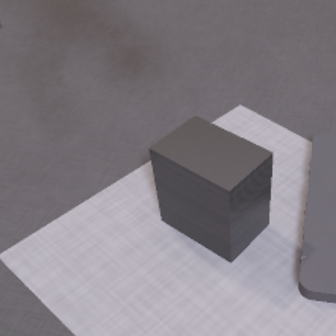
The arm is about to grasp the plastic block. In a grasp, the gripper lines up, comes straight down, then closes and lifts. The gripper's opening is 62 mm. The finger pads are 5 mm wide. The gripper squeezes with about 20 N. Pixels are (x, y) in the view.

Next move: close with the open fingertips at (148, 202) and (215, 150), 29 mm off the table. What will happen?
It's held firmly, and lifts cleanly.
